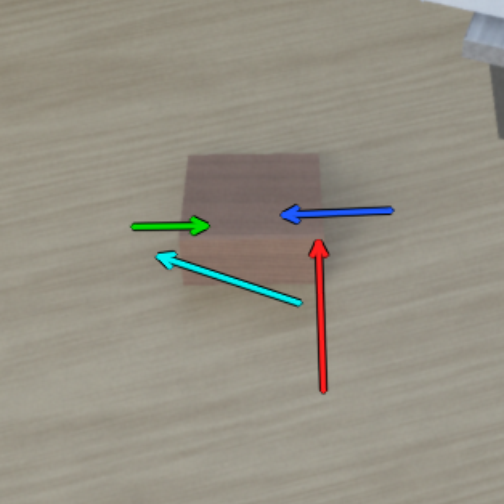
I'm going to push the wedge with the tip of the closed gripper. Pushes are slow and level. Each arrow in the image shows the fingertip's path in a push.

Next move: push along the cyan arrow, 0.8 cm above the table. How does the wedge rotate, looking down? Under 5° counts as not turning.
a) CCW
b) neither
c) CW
c

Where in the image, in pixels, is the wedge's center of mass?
(252, 220)

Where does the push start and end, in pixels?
From (299, 303) to (159, 256)
